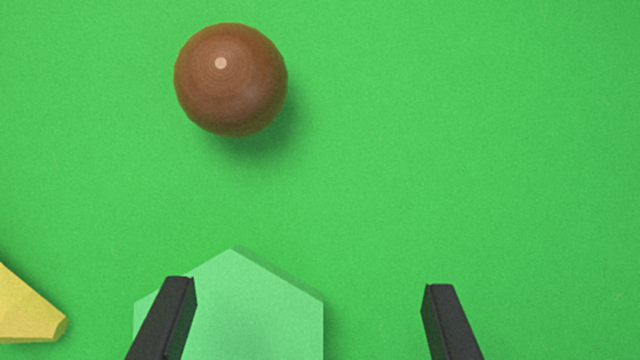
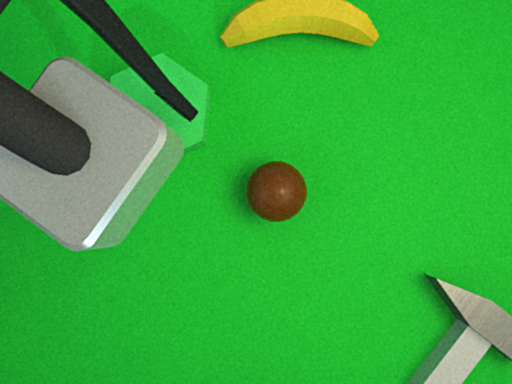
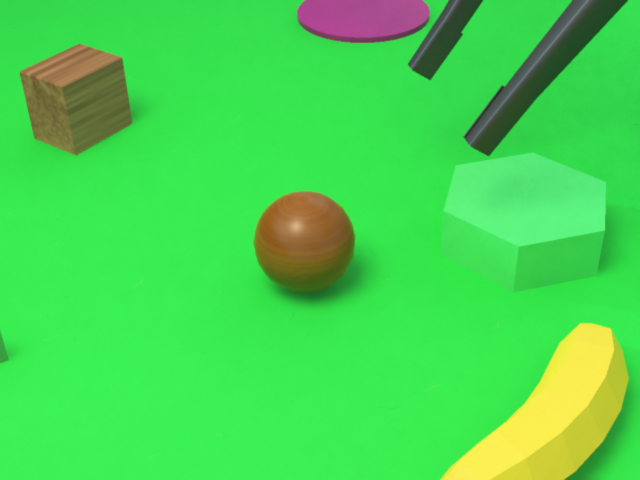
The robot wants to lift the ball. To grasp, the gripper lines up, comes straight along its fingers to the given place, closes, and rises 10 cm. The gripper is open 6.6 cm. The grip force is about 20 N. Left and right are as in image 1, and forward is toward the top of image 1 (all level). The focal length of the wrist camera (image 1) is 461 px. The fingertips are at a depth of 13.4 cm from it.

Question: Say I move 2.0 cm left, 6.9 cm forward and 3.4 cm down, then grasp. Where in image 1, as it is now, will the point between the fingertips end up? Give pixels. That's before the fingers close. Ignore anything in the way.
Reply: (257, 91)

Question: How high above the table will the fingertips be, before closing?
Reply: 2.4 cm

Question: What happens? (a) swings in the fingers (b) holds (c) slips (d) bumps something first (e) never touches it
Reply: b

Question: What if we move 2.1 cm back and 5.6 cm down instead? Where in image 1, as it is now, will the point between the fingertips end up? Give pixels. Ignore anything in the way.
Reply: (310, 321)

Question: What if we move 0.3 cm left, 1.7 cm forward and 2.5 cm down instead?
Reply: (301, 232)
